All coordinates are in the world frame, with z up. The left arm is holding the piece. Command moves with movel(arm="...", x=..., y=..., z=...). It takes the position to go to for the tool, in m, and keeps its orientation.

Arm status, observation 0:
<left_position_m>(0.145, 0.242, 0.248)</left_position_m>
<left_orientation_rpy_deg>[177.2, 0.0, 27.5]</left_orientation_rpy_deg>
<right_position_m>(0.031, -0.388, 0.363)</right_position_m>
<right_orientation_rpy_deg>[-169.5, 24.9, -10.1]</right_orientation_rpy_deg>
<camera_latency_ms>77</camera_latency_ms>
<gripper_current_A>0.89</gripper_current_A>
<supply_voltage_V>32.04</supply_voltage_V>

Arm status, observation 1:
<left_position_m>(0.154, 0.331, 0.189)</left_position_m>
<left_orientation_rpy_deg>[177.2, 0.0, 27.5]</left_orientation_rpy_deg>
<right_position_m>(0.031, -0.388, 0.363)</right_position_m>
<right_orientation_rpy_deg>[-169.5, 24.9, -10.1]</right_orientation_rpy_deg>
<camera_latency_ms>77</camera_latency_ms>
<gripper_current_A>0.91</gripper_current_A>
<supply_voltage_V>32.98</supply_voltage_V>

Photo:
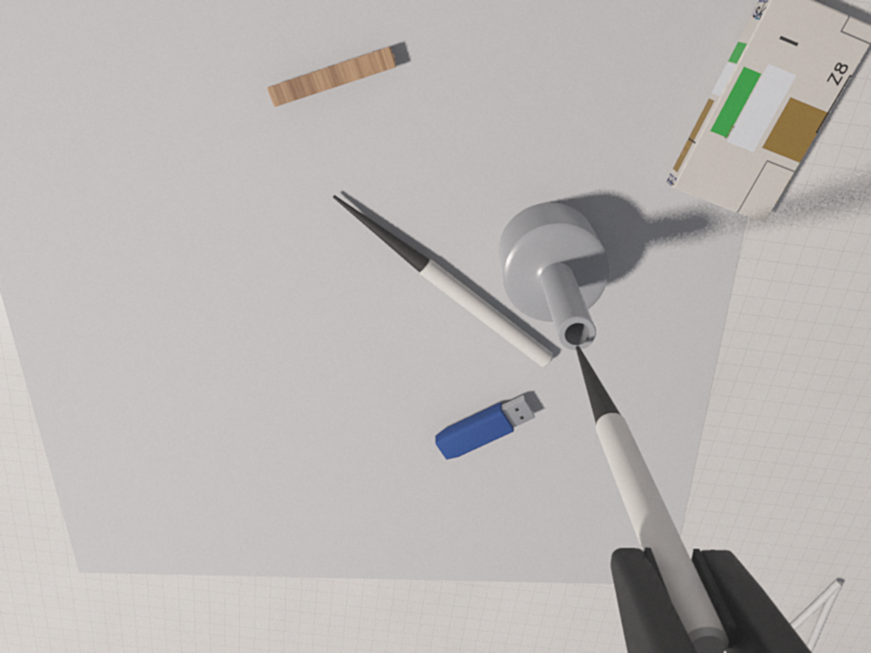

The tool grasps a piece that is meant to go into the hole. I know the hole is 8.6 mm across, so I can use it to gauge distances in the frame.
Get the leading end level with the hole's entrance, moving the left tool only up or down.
movel(arm="left", x=0.154, y=0.331, z=0.185)

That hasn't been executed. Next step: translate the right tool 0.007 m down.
movel(arm="right", x=0.031, y=-0.388, z=0.356)
